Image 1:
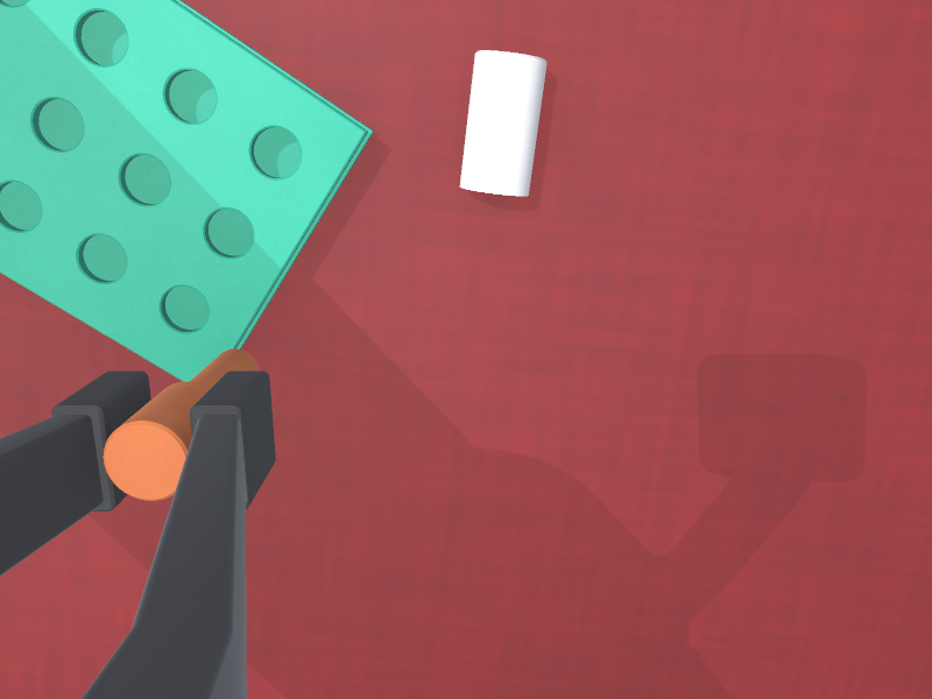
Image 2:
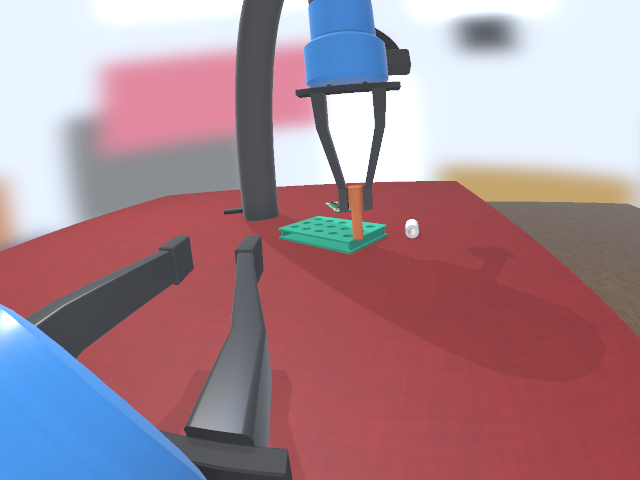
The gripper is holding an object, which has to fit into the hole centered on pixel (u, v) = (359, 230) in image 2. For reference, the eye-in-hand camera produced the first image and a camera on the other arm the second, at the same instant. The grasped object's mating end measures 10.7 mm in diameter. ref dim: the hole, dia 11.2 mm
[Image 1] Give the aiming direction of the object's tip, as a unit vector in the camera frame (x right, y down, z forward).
[0.00, -0.27, 0.96]
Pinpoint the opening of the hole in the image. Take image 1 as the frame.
(228, 233)
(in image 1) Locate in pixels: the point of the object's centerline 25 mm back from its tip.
(203, 403)
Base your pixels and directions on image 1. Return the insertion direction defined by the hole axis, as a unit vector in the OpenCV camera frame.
[0.00, -0.28, 0.96]
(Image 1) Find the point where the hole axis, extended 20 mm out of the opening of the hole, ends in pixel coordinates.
(199, 246)
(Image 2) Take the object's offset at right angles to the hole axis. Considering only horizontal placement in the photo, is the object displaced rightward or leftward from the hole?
It's displaced leftward.
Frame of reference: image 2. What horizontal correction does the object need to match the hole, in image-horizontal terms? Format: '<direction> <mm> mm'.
right 2.3 mm
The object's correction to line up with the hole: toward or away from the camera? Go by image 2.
Away
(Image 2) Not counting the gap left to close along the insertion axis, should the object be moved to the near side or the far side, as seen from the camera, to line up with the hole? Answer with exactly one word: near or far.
far
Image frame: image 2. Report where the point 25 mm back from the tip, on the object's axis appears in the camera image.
(356, 215)
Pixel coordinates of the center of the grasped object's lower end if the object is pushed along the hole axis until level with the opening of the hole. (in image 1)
(238, 368)
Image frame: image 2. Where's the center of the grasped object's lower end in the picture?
(358, 239)
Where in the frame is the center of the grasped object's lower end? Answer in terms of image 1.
(238, 368)
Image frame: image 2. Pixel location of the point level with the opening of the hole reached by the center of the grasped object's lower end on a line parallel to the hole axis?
(358, 239)
